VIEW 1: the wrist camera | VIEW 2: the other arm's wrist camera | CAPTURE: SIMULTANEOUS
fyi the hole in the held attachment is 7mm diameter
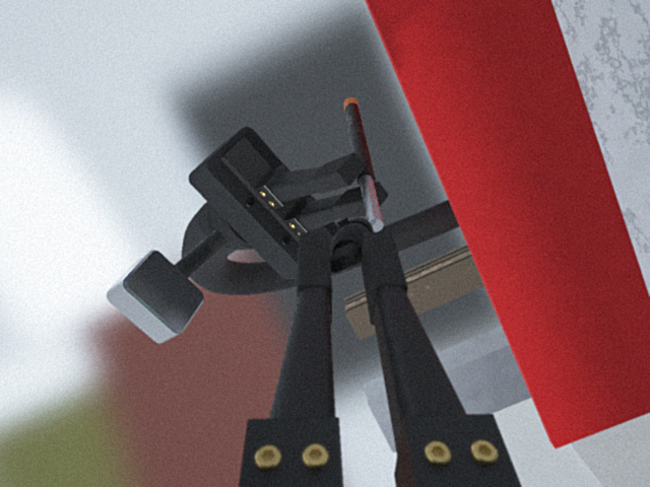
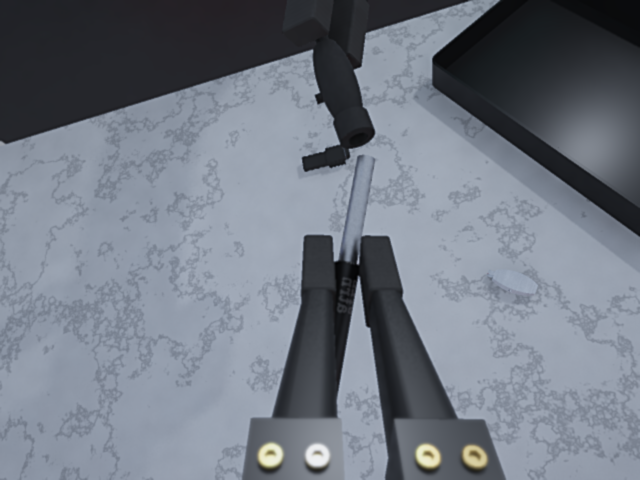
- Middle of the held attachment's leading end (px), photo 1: (358, 232)
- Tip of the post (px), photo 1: (375, 225)
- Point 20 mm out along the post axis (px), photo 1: (381, 255)
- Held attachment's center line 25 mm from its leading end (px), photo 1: (351, 244)
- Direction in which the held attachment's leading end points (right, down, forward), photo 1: [0.17, -0.19, 0.97]
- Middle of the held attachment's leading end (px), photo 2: (358, 138)
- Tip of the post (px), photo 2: (366, 158)
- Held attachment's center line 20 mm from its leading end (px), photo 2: (340, 90)
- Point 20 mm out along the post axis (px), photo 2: (375, 106)
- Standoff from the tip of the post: 3.8 mm
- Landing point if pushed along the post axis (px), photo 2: (356, 149)
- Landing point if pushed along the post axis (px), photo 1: (357, 227)
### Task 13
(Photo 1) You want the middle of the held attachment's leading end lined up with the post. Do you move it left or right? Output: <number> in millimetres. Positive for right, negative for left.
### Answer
7.4
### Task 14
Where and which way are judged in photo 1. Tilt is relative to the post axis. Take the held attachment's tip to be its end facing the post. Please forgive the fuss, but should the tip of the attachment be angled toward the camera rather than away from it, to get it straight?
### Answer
Yes
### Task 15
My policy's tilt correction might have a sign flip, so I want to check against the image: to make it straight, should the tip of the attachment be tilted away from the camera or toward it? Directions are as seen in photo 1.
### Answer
The tip should be tilted toward the camera.
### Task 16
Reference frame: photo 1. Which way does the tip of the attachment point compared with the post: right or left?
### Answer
Right
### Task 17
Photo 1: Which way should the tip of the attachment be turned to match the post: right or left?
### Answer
Left
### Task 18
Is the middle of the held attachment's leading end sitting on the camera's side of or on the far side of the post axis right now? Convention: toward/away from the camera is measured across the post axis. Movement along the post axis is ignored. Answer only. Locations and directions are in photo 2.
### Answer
Camera's side
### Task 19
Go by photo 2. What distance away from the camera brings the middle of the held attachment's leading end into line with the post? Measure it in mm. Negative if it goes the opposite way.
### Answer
6.3
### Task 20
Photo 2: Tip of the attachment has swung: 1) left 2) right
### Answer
2
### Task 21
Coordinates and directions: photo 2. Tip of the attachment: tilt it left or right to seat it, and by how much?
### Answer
Left by 27°
